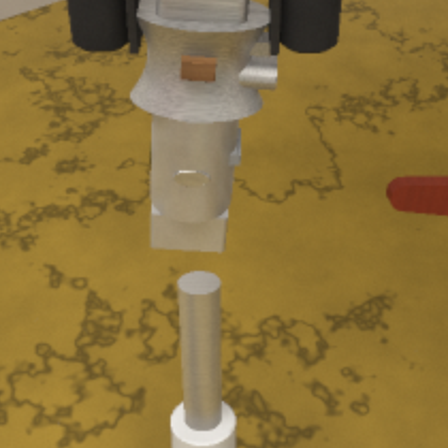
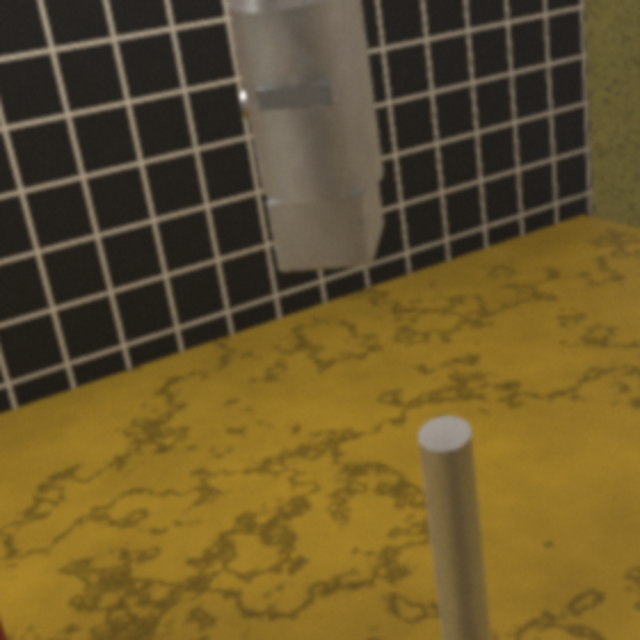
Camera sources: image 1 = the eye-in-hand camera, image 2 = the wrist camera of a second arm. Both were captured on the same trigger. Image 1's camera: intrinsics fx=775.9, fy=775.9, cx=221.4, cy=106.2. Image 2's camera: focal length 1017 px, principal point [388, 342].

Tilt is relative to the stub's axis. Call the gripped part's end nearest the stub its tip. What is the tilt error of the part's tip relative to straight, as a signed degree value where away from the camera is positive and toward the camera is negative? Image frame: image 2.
+4°
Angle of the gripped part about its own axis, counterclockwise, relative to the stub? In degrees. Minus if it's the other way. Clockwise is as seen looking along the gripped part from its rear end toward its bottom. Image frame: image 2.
-1
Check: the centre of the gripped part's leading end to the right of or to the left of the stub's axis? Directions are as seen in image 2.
left
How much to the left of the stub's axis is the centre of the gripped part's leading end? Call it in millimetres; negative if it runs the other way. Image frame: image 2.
+12
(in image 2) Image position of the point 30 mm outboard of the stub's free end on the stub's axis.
[422, 233]
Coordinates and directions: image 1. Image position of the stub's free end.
[199, 282]
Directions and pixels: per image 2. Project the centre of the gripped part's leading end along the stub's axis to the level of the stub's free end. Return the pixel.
[360, 434]
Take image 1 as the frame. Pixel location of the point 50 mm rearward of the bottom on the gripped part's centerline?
[201, 16]
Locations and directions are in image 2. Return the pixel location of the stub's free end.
[444, 433]
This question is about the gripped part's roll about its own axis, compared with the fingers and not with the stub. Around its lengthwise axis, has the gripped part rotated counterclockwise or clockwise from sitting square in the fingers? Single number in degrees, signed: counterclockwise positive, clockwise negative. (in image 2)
0
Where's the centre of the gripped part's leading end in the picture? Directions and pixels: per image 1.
[188, 230]
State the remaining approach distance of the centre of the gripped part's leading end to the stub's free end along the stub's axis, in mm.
29 mm
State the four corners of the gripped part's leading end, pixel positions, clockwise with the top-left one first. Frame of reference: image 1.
[155, 208], [225, 212], [224, 253], [149, 249]
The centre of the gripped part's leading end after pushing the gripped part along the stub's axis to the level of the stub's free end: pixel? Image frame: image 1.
[192, 322]
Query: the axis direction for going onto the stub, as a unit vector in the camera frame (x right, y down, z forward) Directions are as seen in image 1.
[0.00, 0.83, 0.56]
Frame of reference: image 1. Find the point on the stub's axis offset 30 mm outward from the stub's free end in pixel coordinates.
[196, 187]
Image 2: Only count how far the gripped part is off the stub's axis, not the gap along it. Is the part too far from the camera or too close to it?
Too far from the camera, by 3 mm.
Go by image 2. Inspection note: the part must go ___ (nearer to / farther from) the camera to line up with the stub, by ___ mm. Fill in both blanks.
Nearer to, 3 mm
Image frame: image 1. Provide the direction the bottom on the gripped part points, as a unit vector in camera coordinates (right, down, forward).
[-0.07, 0.83, 0.56]
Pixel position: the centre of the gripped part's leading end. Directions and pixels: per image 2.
[333, 246]
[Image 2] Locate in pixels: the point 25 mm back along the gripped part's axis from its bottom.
[303, 59]
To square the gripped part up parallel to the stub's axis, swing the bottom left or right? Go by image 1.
right
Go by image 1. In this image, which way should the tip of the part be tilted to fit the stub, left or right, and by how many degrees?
Right, 4 degrees
